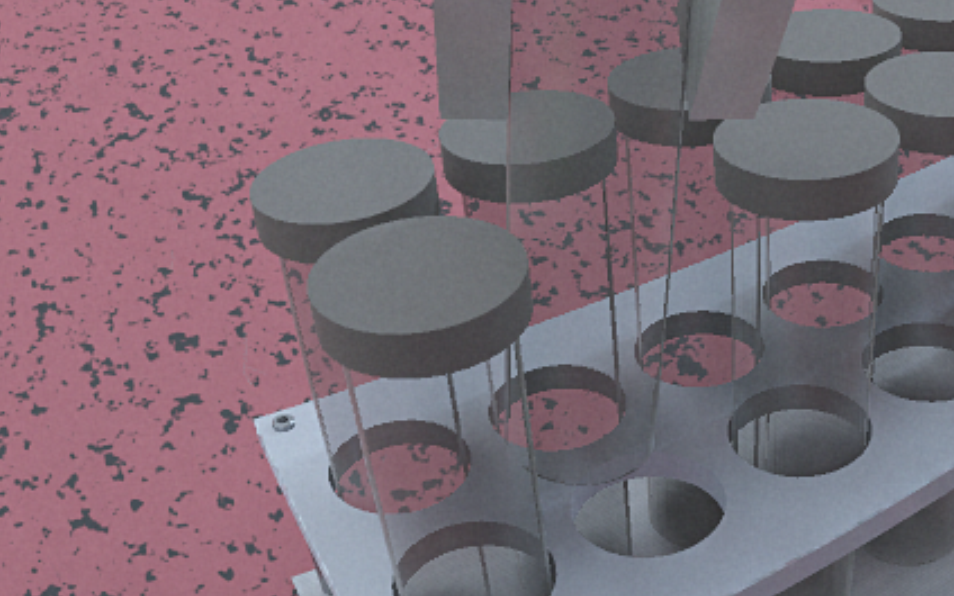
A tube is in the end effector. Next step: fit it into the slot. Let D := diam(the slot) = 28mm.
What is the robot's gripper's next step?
Tilt the tube's rear end 6° left, pivoting on its tip. Move the tube 11.2 mm right and 2.7 mm closer to the camera. Then slide it straight in.
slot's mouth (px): (648, 502)
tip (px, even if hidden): (579, 439)
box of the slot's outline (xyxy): [570, 452, 726, 557]
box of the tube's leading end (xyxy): [512, 398, 646, 484]
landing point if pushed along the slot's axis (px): (585, 497)
